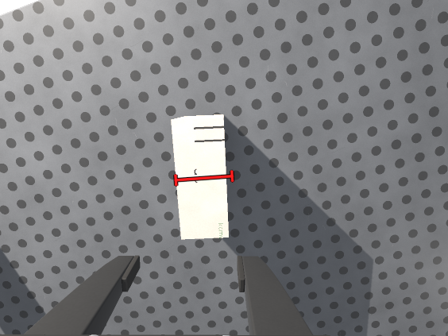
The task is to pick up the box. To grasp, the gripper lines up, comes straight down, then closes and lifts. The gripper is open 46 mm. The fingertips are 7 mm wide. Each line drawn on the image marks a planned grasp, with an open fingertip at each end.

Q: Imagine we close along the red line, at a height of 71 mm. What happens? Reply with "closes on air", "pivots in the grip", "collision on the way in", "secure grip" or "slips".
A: secure grip
